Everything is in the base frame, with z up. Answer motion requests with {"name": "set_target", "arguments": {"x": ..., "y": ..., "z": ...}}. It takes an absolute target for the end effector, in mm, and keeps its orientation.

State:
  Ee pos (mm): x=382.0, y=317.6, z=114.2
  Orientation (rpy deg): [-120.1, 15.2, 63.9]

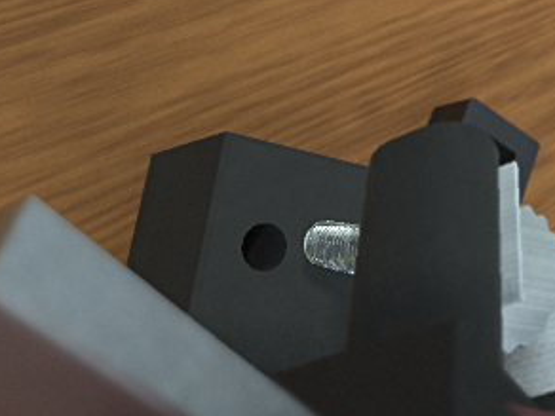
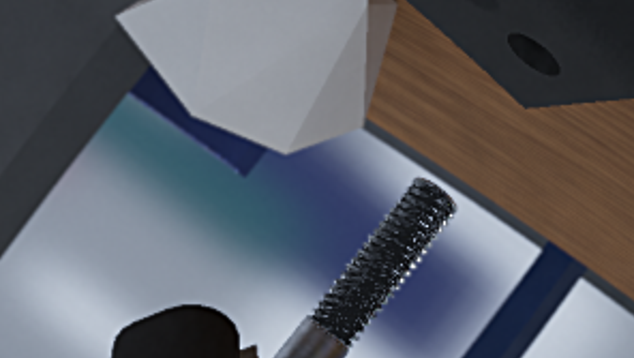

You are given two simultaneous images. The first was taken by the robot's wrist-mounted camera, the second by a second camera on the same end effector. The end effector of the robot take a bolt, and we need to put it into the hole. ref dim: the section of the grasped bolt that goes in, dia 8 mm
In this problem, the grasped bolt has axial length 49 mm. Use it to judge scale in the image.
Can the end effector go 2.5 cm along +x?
{"name": "set_target", "arguments": {"x": 407.0, "y": 317.6, "z": 114.2}}
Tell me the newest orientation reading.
[-120.1, 15.2, 63.9]
